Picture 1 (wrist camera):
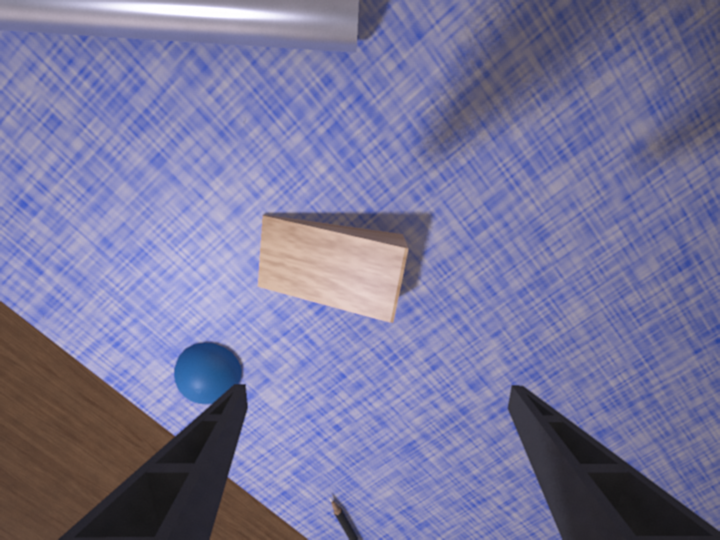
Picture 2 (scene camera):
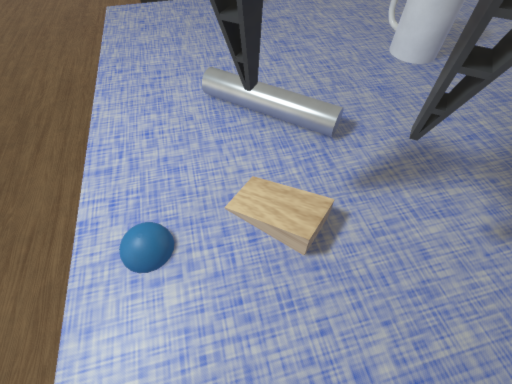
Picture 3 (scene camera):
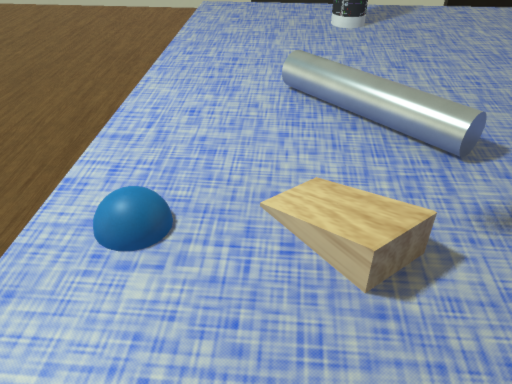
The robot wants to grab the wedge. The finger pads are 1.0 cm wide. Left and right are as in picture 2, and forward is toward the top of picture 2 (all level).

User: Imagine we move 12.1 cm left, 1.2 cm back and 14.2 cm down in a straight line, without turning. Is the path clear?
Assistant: No
